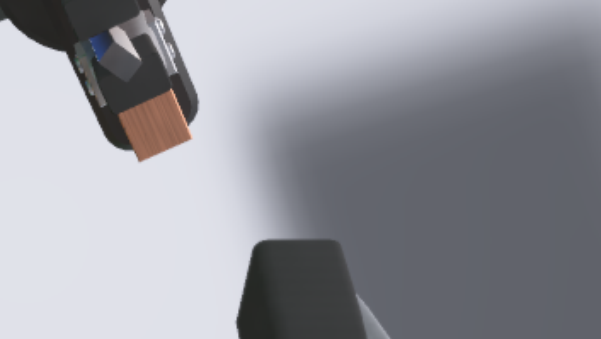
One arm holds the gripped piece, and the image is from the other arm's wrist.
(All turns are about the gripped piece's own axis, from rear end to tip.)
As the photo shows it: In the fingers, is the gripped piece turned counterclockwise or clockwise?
counterclockwise
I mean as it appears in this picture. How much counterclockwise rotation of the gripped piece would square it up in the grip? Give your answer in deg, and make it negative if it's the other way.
-29
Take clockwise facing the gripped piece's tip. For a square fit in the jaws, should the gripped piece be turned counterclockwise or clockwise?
clockwise
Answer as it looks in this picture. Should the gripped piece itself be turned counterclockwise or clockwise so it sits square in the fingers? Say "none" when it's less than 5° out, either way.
clockwise
